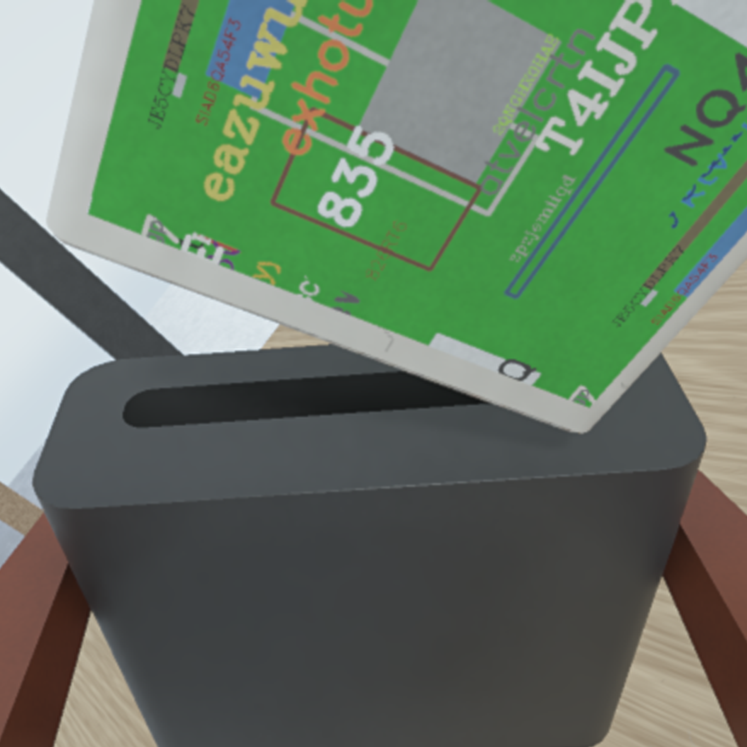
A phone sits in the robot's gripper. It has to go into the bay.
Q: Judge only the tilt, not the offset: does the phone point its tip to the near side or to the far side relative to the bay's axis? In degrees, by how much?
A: Far side, 1.8°
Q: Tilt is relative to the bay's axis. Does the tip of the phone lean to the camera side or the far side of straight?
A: It leans to the far side, by 1.8°.
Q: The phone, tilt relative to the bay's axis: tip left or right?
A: Left
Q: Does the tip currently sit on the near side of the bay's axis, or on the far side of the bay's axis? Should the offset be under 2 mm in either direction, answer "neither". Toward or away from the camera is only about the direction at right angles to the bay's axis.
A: Near side
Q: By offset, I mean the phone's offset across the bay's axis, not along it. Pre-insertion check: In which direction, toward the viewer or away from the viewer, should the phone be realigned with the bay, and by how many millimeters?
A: Away from the viewer, 18 mm
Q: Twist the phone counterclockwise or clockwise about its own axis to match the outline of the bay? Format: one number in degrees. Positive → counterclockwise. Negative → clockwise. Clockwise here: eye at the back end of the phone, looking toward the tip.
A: 0.0
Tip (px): (345, 334)
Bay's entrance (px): (349, 393)
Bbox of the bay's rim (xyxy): [127, 362, 581, 426]
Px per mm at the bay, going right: 6.3
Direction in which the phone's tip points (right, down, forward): [-0.42, 0.66, 0.63]
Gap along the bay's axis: 23 mm
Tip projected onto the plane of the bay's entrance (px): (356, 473)
